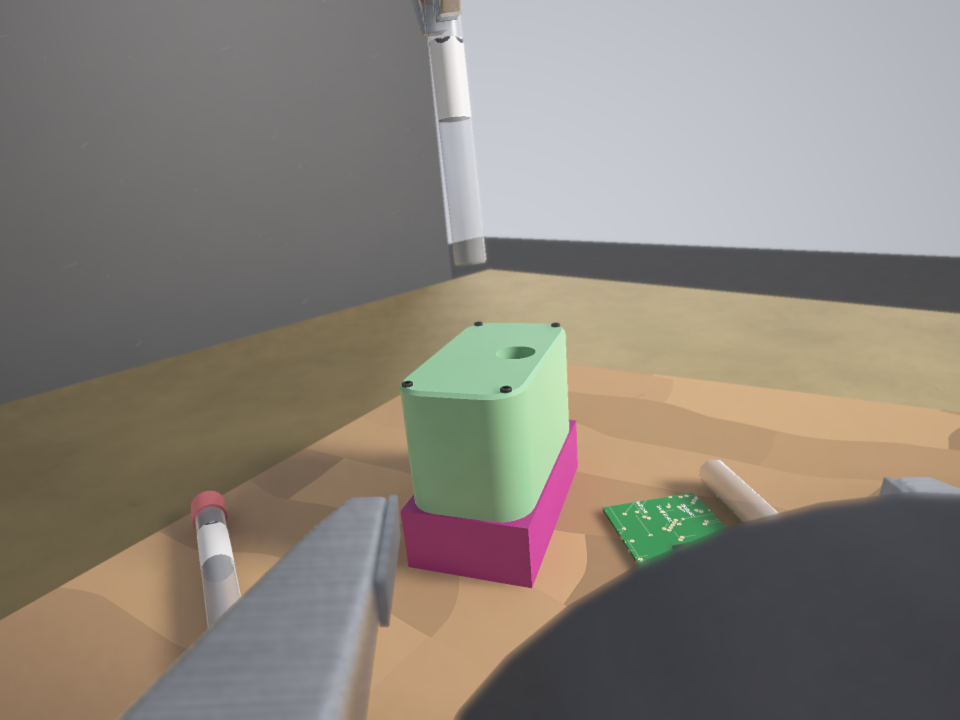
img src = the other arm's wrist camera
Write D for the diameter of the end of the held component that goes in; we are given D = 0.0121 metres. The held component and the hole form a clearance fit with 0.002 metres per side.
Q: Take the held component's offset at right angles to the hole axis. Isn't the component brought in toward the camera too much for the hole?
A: No

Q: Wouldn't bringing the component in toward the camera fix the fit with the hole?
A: Yes

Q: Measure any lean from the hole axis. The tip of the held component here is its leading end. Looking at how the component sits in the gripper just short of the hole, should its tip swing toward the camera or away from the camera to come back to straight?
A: Its tip should swing 5° away from the camera.

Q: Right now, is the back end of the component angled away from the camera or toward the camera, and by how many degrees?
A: Away from the camera, 5 degrees

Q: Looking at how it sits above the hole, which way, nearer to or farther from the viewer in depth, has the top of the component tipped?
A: Away from the viewer

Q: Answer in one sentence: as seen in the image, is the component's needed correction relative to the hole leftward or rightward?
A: Its needed correction is rightward.

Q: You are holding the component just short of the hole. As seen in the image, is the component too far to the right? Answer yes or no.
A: No
